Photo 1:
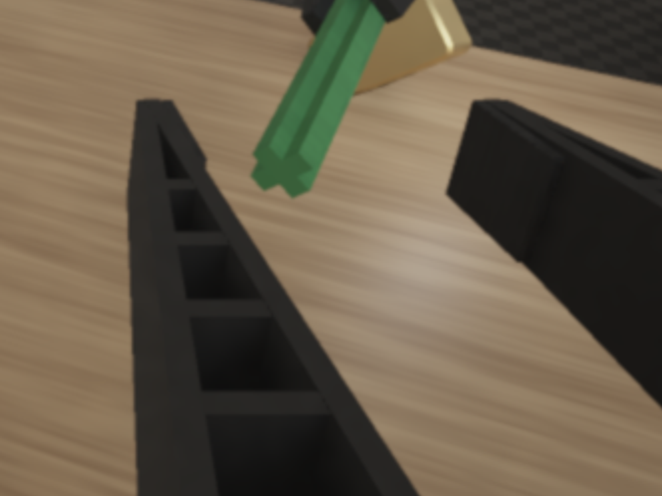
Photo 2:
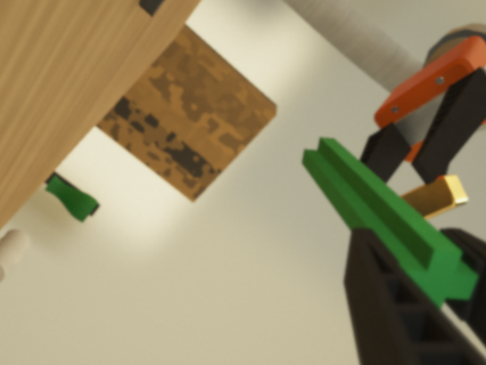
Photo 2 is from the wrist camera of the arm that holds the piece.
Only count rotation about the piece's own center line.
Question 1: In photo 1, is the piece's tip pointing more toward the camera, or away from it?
toward
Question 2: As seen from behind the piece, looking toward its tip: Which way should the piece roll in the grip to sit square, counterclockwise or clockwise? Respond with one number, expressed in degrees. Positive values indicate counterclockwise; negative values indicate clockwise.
5
